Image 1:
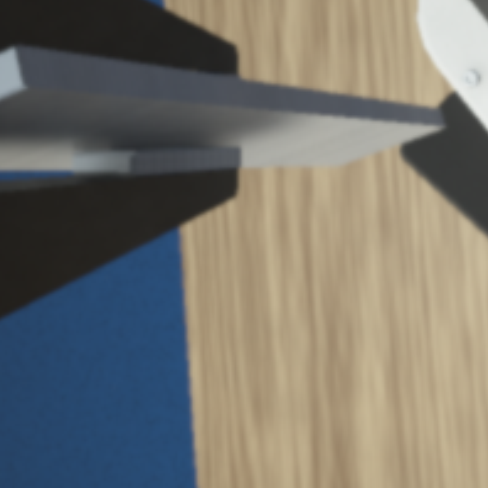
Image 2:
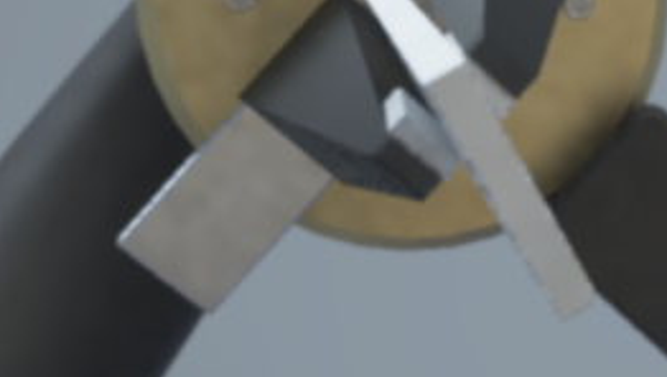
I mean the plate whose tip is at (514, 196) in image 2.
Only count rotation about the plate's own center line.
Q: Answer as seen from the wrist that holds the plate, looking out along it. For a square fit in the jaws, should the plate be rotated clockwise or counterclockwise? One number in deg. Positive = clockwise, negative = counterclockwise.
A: 19
